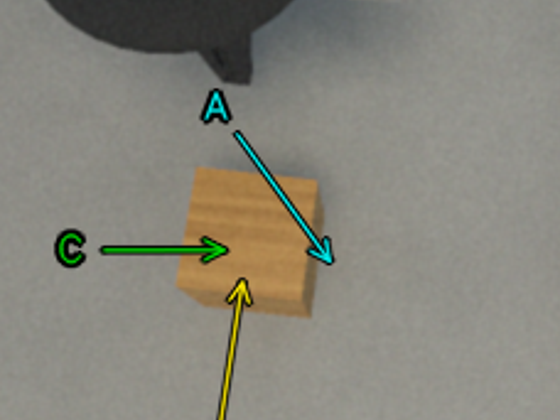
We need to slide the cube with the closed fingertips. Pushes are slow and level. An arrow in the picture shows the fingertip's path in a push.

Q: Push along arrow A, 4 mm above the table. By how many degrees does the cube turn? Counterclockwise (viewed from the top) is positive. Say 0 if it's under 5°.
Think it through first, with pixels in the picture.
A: The push goes from (236, 133) to (329, 261).
In the picture, it goes mostly down.
The center of mass is at (257, 247). Projected to the push's height, it's at (263, 257).
The push's line passes right of the center of mass.
Pushing down, right of the center of mass, turns it clockwise.
Answer: -36
